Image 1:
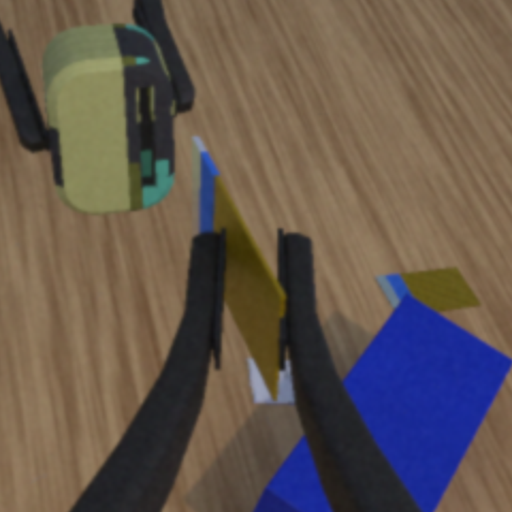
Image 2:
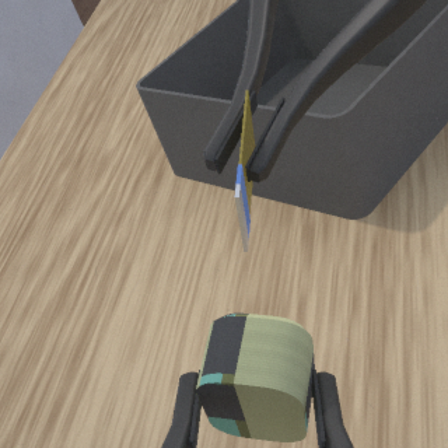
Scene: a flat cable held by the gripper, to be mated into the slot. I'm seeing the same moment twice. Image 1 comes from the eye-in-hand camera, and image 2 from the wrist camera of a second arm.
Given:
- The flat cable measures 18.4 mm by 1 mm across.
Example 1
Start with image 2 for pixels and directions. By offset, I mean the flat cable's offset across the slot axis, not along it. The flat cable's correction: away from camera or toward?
Away from the camera.
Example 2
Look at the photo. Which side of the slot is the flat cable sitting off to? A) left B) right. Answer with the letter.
A
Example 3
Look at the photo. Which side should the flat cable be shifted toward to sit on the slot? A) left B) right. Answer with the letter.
B
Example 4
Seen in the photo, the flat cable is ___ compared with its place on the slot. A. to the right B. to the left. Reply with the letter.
B
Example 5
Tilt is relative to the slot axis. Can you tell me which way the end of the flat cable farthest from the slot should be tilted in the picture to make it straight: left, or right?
Right
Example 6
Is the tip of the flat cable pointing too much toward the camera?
Yes
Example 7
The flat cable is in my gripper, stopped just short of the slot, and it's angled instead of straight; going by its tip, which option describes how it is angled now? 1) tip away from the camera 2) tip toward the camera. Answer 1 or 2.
2
